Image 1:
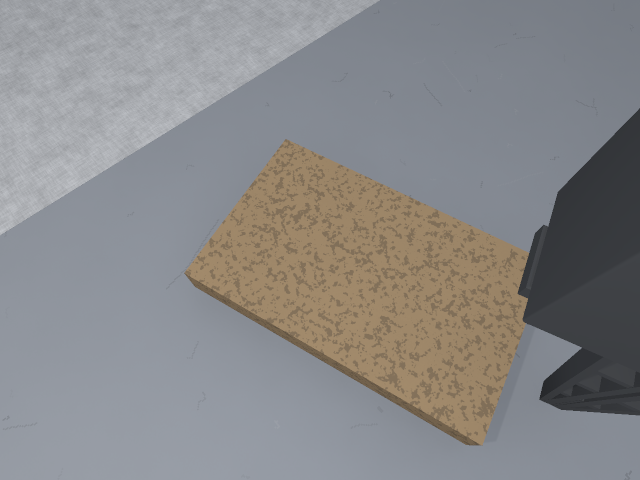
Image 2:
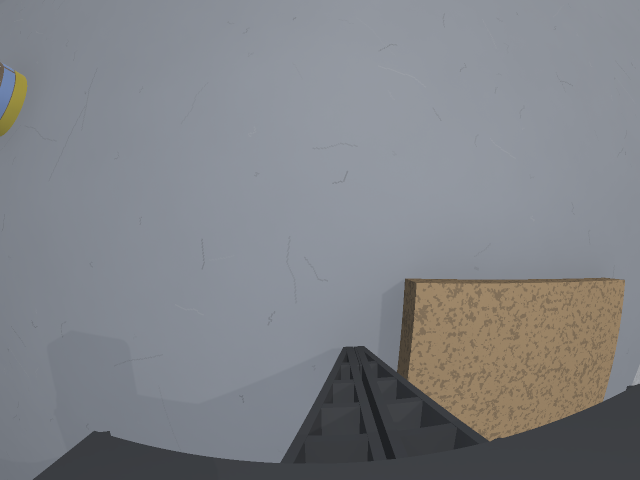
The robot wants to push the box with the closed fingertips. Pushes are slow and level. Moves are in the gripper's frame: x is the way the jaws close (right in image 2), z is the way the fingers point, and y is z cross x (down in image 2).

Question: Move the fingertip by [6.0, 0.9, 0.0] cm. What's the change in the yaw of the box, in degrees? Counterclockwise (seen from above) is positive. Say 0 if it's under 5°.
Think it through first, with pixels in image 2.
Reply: The push goes from [353, 355] to [465, 360].
In image 2, it goes mostly right.
The center of mass is at [526, 362].
The push's line passes through the center of mass.
Pushing right, through the center of mass, slides it with almost no turn.
Answer: 0
